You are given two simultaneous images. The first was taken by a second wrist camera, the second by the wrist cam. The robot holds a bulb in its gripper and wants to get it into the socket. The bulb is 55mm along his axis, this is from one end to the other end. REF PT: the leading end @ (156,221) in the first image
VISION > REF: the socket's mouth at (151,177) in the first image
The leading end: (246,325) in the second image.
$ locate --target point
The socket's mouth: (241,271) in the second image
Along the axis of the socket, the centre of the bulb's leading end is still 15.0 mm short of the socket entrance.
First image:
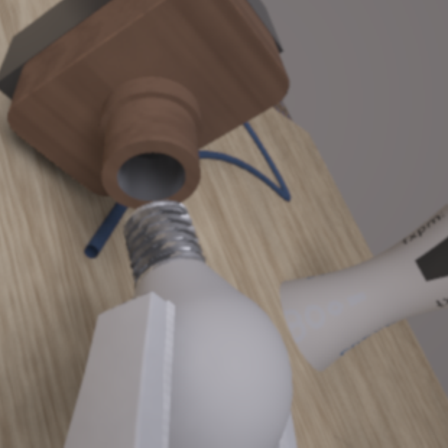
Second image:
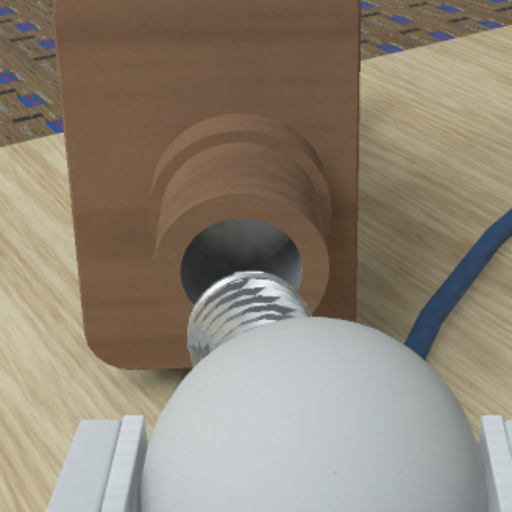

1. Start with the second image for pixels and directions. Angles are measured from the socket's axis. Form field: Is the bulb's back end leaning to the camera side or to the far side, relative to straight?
The back end leans 8° to the camera side.
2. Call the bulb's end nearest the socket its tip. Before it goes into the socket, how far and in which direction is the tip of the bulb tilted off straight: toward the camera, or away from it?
8° away from the camera
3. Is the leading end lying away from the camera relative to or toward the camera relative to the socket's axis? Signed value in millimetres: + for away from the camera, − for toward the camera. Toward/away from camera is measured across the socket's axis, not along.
-0.7
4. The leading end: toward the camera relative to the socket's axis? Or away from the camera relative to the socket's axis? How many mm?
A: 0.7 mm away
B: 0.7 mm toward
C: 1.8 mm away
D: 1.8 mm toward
B
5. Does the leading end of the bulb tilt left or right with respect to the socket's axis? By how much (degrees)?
left, 10 deg
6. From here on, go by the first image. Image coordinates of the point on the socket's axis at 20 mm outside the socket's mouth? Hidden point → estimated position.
(152,238)
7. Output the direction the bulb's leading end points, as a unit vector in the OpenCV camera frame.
[-0.29, -0.63, 0.73]
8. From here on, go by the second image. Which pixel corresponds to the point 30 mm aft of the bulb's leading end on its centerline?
(296,449)
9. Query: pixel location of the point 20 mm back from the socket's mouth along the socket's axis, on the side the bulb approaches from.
(243,352)
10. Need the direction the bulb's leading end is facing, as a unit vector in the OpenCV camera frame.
[-0.24, -0.24, 0.94]
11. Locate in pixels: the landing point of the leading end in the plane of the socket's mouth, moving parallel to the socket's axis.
(245,267)
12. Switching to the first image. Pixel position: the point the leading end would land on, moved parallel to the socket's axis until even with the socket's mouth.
(155,177)
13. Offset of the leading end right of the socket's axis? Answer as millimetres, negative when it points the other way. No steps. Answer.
0.9
